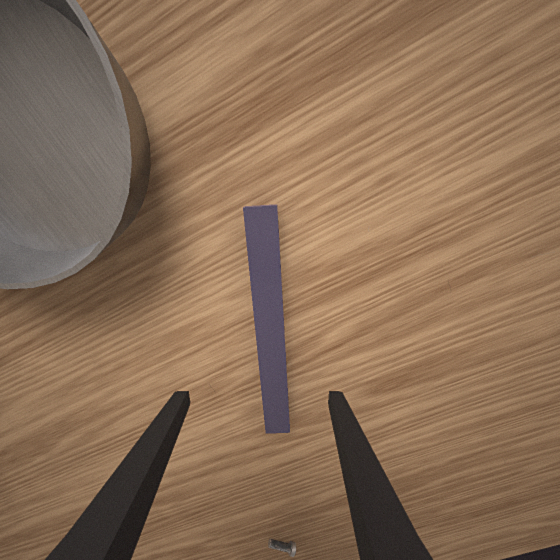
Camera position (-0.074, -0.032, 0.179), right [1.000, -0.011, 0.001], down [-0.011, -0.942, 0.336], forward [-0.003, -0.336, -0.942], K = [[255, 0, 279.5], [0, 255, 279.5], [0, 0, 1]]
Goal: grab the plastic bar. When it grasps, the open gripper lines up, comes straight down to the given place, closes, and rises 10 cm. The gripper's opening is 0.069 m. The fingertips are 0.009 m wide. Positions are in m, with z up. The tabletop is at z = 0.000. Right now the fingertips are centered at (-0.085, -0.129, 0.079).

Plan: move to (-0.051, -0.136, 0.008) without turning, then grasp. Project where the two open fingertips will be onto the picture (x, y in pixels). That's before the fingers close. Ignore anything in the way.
(266, 332) and (355, 333)

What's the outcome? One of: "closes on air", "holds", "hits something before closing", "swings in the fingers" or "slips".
hits something before closing

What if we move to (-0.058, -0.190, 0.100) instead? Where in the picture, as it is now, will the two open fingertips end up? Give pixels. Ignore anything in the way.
(246, 524) and (384, 524)

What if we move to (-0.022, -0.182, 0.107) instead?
(322, 533) and (471, 533)

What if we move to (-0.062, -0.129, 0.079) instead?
(236, 396) and (375, 396)

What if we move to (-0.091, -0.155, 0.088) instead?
(178, 452) and (317, 452)

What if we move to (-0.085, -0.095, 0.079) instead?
(179, 337) and (332, 338)

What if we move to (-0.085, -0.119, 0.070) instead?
(192, 368) and (326, 368)

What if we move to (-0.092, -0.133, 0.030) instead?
(205, 346) and (305, 346)

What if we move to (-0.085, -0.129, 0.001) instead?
(222, 320) and (310, 320)
